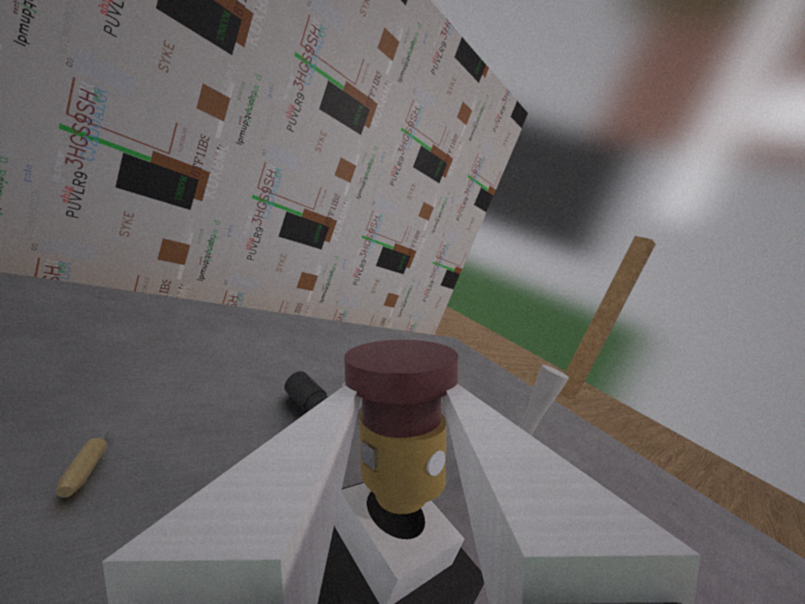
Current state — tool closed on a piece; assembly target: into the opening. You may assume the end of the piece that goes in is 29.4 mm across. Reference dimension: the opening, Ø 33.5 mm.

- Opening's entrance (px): [396, 510]
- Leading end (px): [402, 494]
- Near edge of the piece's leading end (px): [394, 513]
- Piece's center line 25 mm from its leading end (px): [401, 452]
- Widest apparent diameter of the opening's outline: 64 px
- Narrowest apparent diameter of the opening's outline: 44 px
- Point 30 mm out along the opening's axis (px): [416, 464]
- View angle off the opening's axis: 51°
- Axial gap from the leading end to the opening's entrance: 0.0093 m
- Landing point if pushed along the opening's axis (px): [396, 508]

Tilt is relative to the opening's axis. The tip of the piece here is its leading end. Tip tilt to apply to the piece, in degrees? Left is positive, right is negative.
+22°

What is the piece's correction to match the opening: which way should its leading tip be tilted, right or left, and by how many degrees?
Left, 22 degrees

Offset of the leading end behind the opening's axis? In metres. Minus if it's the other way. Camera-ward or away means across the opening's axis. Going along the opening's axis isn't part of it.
0.0014
